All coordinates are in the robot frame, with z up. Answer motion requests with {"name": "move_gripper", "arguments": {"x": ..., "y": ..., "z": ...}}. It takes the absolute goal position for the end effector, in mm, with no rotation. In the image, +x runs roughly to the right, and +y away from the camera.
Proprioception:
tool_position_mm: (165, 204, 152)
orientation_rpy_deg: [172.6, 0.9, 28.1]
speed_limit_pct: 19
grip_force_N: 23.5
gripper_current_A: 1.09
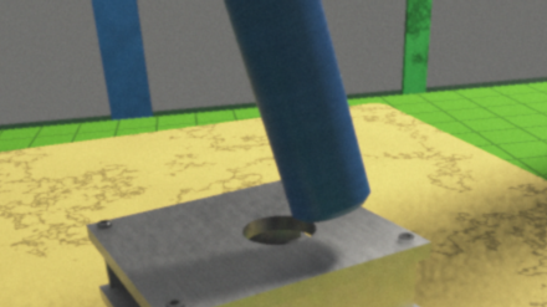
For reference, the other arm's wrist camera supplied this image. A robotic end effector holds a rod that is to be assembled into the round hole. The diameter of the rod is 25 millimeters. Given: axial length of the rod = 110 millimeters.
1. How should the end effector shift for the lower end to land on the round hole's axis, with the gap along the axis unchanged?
{"name": "move_gripper", "arguments": {"x": 148, "y": 220, "z": 152}}

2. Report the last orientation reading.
[172.6, 0.9, 28.1]
